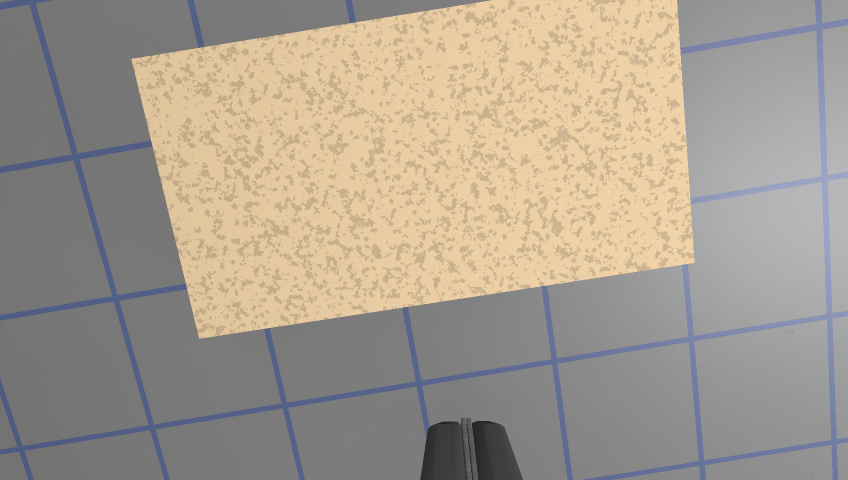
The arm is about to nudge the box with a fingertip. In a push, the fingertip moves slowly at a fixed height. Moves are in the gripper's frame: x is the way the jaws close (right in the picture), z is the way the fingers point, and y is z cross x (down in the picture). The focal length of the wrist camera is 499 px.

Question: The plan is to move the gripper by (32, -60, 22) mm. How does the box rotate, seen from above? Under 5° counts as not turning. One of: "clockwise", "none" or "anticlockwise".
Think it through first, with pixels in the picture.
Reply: The push goes from (465, 435) to (621, 153).
In the picture, it goes mostly up.
The center of mass is at (423, 163).
The push's line passes right of the center of mass.
Pushing up, right of the center of mass, turns it counterclockwise.
Answer: anticlockwise
